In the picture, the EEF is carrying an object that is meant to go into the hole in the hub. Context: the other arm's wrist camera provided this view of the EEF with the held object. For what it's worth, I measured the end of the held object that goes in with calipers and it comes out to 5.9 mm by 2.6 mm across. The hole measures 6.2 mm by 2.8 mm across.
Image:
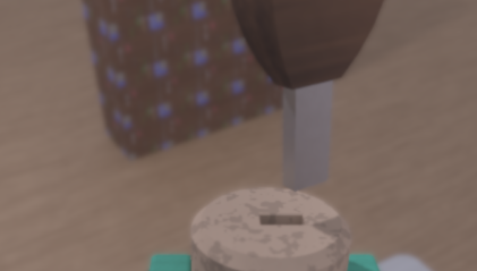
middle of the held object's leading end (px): (305, 183)
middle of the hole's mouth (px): (282, 219)
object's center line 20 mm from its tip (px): (309, 29)
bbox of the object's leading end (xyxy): [282, 175, 328, 192]
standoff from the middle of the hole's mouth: 5.0 mm
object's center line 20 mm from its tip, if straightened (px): (321, 30)
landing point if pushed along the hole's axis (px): (302, 215)

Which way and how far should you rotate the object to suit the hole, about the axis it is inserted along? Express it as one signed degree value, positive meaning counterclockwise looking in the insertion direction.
-31°

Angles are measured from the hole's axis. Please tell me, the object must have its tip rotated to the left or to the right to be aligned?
To the left.

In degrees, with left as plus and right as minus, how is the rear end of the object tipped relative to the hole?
+4°

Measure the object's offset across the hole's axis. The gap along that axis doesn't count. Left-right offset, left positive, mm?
-2.7 mm

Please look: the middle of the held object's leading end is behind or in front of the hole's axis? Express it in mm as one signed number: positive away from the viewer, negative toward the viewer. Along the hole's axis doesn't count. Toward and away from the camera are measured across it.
1.6

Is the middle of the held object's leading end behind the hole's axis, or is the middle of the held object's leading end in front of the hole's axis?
behind

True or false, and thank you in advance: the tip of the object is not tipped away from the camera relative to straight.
True
